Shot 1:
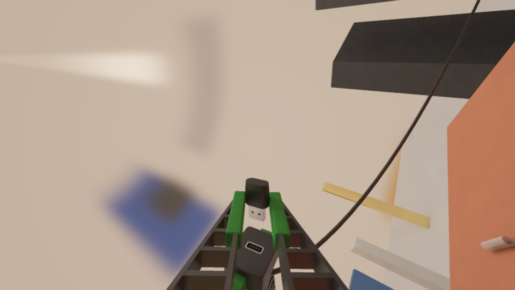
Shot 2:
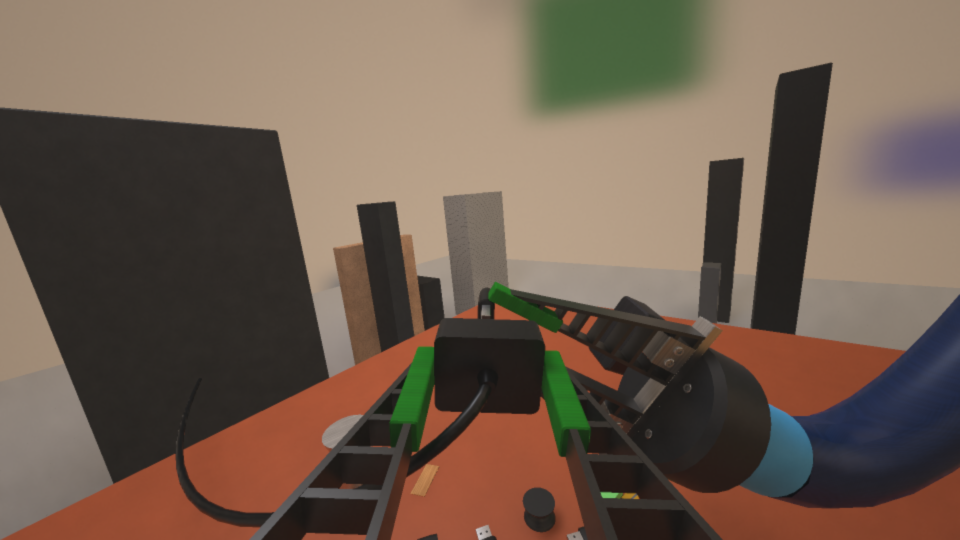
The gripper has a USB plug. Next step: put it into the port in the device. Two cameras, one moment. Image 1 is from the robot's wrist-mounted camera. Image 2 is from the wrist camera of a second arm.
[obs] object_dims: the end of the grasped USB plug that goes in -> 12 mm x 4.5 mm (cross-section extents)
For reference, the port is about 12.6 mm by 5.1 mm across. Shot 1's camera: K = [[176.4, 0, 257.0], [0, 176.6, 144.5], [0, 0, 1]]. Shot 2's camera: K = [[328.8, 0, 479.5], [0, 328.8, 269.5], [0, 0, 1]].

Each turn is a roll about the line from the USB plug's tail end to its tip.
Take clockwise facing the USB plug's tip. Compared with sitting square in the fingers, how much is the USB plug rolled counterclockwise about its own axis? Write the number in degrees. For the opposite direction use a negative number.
+26
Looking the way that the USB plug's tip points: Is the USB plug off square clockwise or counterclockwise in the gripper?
Clockwise
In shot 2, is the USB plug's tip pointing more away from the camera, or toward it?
Toward
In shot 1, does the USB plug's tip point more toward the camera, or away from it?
Away
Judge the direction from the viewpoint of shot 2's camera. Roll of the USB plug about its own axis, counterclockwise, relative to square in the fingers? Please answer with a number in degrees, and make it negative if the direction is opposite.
+26
